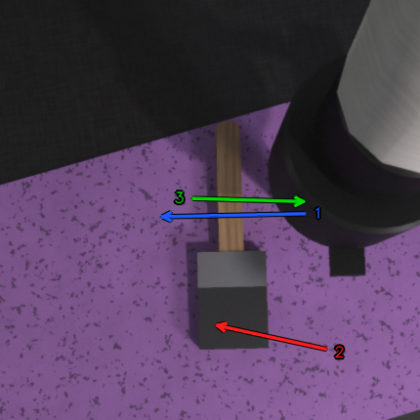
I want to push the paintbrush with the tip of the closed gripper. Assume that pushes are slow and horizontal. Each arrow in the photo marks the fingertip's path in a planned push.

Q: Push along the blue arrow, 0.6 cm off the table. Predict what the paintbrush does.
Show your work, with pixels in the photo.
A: The push goes from (304, 213) to (162, 216).
In the photo, it goes mostly left.
The center of mass is at (231, 258).
The push's line passes above the center of mass.
Pushing left, above the center of mass, turns it counterclockwise.
Answer: It slides, and turns counterclockwise by about 45° (seen from above).
